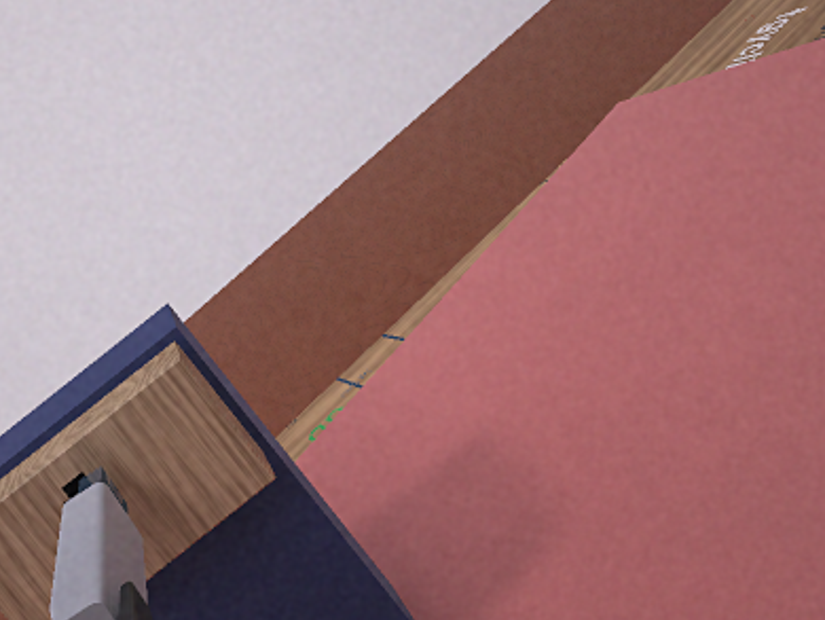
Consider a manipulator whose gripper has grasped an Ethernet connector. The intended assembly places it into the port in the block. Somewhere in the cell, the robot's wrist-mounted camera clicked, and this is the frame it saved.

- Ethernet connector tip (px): [103, 491]
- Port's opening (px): [86, 498]
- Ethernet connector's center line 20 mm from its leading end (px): [102, 535]
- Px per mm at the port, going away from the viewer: 4.0
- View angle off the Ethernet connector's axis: 26°
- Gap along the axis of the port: 0.30 cm
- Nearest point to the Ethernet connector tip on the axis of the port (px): [85, 503]
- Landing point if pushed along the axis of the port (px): [103, 486]

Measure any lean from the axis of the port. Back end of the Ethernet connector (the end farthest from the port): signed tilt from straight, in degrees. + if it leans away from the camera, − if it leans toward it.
2°

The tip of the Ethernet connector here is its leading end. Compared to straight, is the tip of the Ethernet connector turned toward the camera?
Yes

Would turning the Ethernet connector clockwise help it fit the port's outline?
No.

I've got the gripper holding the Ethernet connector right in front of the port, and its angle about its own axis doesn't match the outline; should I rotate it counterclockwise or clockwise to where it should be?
Rotate it 5° counterclockwise.

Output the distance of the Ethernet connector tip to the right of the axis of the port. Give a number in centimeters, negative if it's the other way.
0.41

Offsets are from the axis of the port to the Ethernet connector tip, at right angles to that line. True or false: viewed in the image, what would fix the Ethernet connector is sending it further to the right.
False

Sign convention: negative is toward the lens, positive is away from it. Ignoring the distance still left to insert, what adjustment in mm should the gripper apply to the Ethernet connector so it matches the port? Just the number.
3.2

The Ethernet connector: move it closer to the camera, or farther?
Farther
